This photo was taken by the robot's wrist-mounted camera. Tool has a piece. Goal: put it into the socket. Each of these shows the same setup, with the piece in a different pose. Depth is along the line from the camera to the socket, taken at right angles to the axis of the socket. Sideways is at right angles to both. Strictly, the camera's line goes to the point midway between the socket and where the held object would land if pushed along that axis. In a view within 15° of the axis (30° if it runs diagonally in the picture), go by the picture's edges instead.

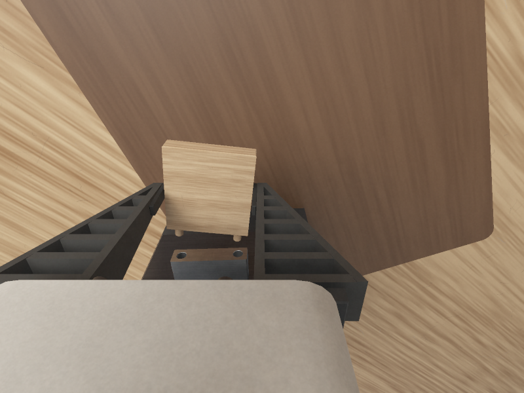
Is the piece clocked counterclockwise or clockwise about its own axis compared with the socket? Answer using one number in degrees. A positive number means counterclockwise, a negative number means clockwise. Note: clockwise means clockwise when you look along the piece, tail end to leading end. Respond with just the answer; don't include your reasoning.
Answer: -1

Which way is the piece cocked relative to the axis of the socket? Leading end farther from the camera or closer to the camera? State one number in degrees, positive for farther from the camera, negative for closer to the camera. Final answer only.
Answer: +4

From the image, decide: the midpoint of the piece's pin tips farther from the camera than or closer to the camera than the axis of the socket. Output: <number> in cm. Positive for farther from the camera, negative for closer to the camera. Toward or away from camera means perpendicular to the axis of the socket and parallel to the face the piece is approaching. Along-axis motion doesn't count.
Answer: +0.3

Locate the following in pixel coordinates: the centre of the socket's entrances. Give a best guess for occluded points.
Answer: (209, 254)

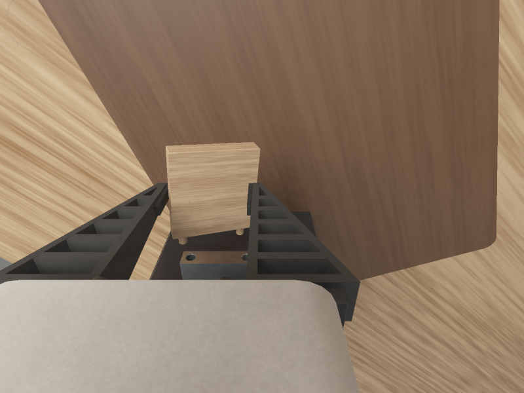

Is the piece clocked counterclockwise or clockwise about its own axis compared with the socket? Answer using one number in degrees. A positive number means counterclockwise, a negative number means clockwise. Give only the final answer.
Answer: +22

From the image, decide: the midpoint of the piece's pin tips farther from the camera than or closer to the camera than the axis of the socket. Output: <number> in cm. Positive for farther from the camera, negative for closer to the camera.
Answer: +0.2

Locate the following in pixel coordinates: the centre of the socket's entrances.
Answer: (218, 257)

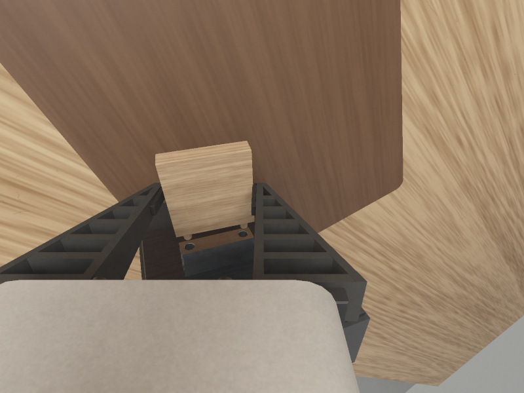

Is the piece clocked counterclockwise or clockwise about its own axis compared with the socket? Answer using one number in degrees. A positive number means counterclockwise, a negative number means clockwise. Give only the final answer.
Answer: -6

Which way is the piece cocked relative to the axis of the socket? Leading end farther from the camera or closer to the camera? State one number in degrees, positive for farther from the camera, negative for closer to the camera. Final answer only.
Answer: +6

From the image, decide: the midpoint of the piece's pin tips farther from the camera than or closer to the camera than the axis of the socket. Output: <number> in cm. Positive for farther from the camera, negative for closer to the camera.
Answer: 0.0

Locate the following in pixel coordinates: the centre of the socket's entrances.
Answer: (216, 240)

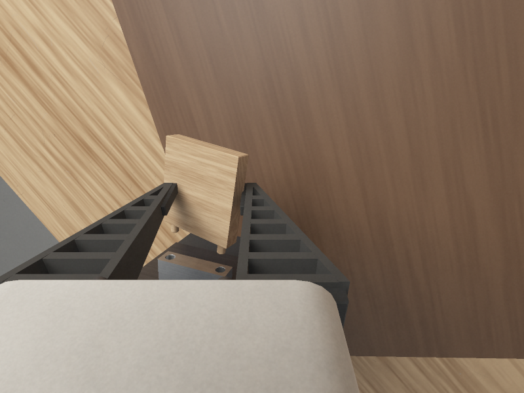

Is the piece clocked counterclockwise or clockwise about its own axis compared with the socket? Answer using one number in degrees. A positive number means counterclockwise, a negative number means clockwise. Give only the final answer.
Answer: -10

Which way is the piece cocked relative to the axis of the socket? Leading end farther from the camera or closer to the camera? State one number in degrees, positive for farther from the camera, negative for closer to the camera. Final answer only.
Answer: +3

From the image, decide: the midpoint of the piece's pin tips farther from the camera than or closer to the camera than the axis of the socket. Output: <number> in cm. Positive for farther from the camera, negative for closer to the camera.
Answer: -0.3

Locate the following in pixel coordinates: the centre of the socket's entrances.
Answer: (194, 263)

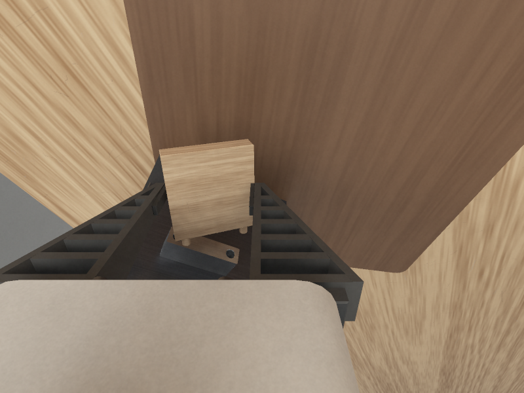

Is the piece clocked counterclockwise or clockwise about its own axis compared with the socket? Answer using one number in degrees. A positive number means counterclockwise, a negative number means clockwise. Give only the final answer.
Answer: +20

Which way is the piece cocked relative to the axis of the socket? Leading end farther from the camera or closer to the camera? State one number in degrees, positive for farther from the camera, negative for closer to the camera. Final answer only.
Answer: -9

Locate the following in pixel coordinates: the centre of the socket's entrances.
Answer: (205, 245)

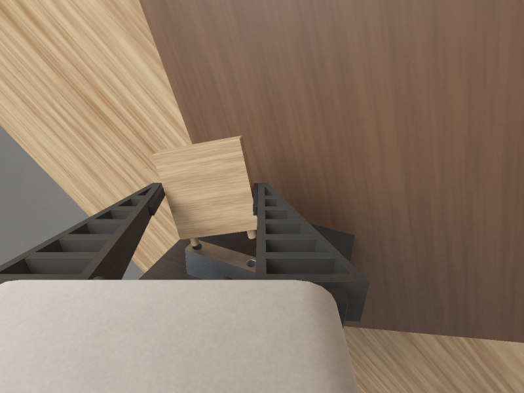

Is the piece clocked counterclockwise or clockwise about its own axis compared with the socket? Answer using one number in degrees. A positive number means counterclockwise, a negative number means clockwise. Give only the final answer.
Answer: +16

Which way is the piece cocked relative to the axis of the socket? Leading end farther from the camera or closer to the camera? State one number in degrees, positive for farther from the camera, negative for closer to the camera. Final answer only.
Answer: -10

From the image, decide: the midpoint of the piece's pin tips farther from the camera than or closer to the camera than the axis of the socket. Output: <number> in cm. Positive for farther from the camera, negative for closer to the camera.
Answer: +0.5

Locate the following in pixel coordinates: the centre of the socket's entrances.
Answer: (223, 254)

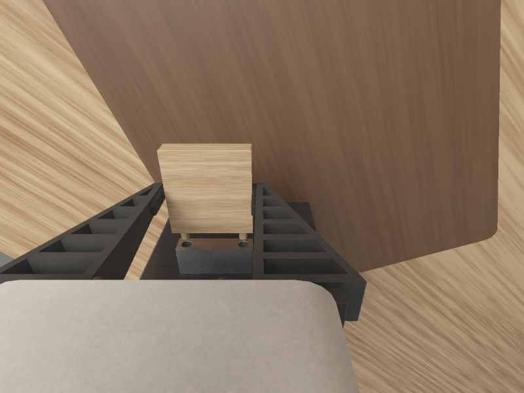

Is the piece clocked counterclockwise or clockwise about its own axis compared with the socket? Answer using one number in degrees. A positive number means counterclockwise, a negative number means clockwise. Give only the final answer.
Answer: 0

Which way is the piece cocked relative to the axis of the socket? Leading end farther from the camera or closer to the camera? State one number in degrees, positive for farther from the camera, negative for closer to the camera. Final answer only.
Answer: 0

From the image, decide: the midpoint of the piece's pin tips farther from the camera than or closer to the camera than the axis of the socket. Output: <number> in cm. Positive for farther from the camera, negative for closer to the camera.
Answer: 0.0

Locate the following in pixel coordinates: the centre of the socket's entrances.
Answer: (215, 244)

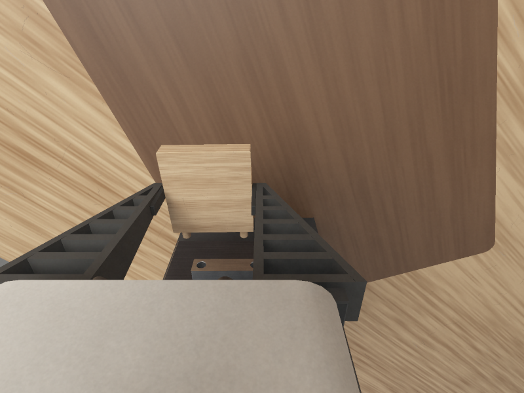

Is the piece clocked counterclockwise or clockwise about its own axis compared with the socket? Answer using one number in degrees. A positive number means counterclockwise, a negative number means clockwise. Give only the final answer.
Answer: 0

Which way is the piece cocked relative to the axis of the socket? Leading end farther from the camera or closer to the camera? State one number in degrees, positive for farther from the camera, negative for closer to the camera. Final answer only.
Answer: +3

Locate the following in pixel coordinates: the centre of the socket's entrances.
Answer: (228, 264)
